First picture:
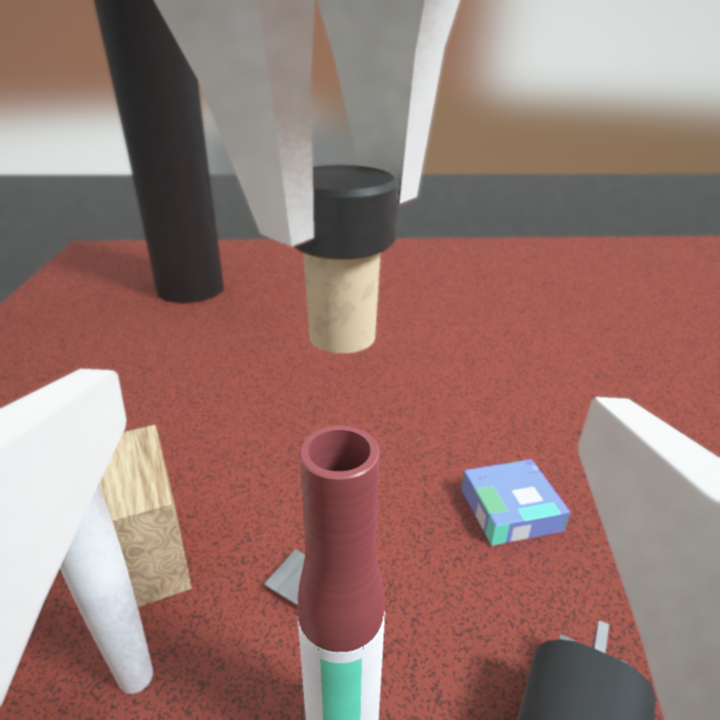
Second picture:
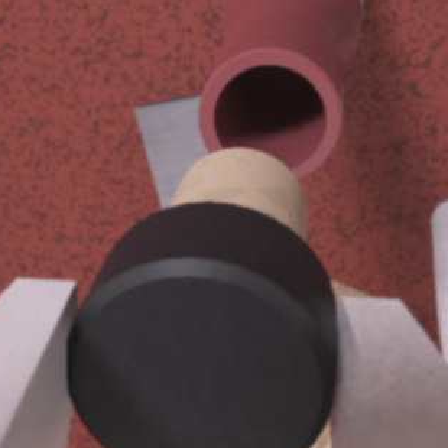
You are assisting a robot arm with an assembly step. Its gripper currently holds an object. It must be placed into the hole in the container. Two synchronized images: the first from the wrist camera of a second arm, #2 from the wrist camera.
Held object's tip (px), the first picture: [342, 336]
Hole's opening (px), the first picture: [339, 449]
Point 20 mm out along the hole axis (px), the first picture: [338, 384]
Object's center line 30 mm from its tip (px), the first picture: [341, 201]
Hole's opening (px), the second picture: [269, 120]
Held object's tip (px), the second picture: [240, 210]
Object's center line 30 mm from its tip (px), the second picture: [203, 356]
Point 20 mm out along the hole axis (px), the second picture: [257, 172]
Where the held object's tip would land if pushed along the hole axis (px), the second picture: [264, 116]
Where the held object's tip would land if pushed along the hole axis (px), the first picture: [343, 449]
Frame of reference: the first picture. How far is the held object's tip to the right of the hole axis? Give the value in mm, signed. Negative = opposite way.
1
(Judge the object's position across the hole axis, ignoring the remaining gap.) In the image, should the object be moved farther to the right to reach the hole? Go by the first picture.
No
